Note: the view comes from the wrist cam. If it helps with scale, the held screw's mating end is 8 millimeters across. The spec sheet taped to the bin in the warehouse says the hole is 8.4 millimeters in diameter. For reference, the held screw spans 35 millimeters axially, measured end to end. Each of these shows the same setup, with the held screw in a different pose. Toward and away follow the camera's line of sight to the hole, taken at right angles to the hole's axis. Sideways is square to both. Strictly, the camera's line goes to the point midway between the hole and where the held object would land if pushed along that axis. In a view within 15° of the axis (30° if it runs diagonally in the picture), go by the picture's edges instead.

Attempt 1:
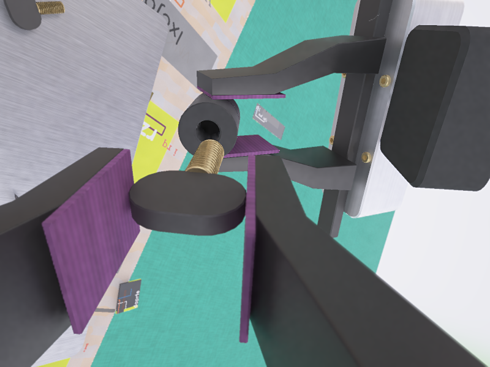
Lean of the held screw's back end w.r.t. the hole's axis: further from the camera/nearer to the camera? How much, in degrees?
5° further
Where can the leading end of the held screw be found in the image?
(211, 151)

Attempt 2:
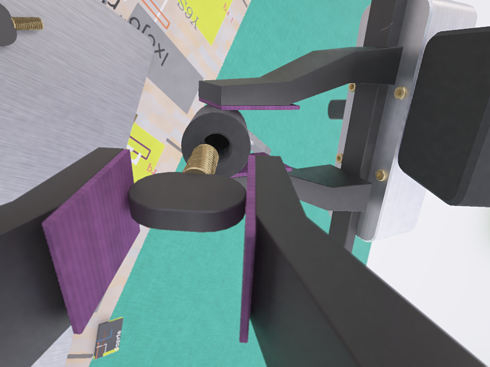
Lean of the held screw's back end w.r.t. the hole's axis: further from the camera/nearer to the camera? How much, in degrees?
5° further
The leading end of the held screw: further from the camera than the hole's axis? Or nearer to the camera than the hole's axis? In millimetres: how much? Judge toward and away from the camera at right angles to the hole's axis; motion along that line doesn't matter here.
2.8 mm further
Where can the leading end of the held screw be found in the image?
(205, 156)

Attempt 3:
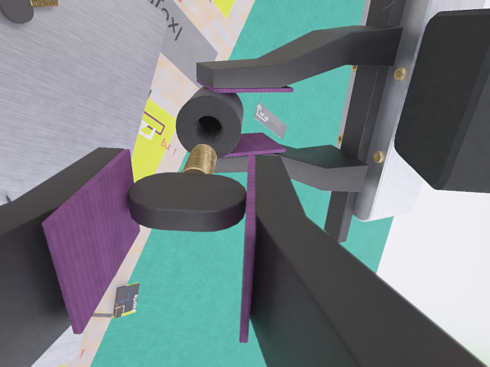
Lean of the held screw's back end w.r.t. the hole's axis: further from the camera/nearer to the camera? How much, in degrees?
1° nearer
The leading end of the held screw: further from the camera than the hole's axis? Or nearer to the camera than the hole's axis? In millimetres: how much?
5.0 mm further
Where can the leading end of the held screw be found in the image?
(203, 156)

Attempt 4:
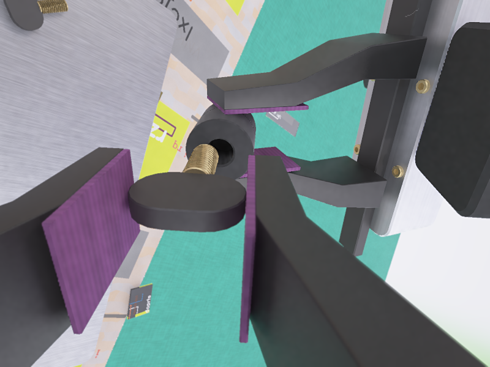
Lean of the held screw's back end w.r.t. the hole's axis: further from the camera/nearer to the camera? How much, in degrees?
2° nearer
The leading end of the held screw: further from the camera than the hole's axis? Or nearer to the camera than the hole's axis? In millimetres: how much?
1.5 mm further
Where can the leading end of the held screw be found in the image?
(205, 156)

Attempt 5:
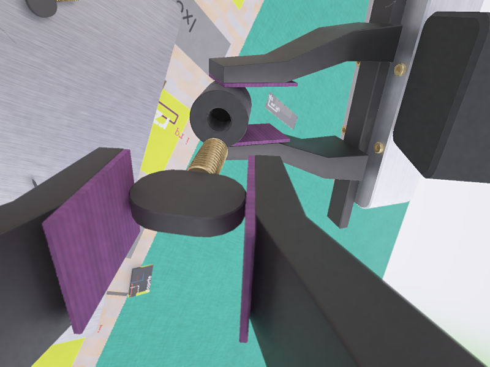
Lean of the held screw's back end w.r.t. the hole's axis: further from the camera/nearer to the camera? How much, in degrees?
5° further
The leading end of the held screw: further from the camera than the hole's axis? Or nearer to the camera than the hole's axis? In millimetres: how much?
1.3 mm further
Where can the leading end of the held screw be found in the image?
(215, 150)

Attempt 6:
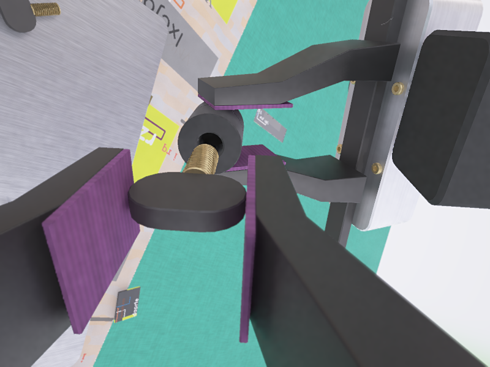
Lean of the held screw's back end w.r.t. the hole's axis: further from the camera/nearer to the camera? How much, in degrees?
0°
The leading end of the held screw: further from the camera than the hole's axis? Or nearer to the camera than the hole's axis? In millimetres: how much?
0.0 mm
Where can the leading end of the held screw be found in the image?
(205, 156)

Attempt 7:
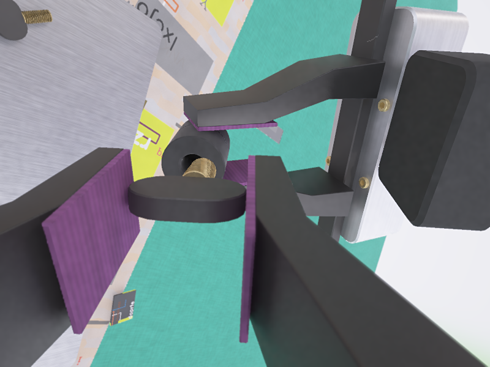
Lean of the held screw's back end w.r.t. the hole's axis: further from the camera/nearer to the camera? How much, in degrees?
11° nearer
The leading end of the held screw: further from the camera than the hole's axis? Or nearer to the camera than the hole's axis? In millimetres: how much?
3.5 mm nearer
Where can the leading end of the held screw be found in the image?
(203, 170)

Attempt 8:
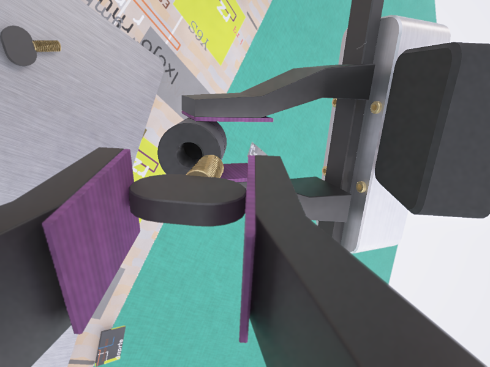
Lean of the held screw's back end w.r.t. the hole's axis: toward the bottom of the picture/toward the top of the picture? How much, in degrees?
0°
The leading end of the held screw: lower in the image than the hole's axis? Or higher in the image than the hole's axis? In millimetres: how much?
1.6 mm lower
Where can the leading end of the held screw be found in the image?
(211, 167)
